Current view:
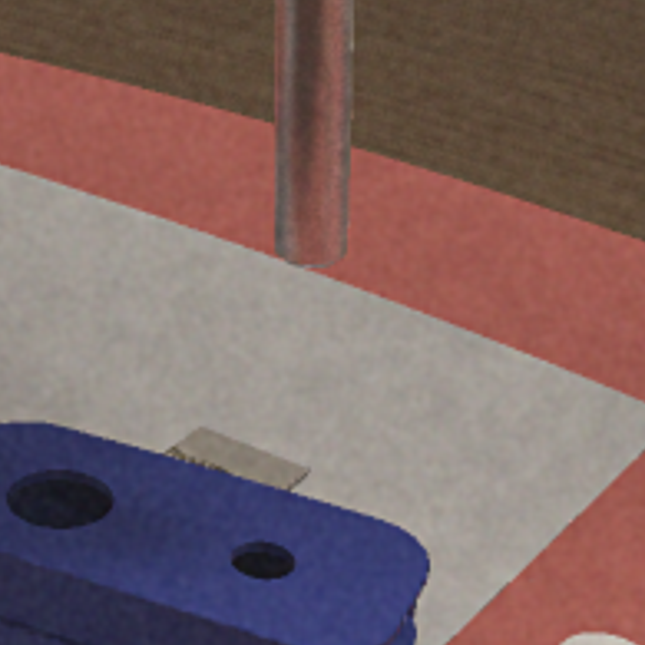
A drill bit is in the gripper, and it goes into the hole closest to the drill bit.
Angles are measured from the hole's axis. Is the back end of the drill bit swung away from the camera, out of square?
No

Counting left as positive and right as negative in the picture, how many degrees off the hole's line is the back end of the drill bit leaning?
4°

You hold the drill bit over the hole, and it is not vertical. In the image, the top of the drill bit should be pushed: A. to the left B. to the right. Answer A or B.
B

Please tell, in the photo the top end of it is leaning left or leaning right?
left

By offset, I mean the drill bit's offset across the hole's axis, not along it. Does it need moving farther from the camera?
Yes.

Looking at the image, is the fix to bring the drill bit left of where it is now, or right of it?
The fix is to bring it left.

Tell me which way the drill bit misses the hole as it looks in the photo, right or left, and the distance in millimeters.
Right, 2.5 millimeters

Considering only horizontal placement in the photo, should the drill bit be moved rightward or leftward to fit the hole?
It should be moved leftward.
